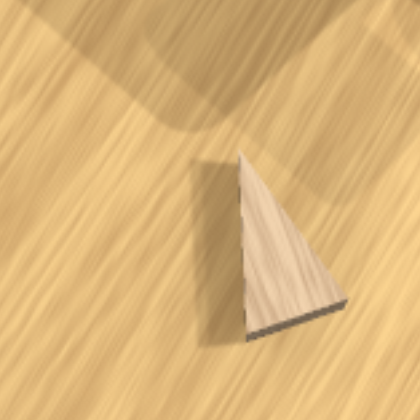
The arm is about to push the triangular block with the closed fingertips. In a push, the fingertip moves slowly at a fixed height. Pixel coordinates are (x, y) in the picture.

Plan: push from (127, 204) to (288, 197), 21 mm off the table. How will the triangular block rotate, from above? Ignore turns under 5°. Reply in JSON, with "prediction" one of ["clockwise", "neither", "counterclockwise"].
{"prediction": "clockwise"}
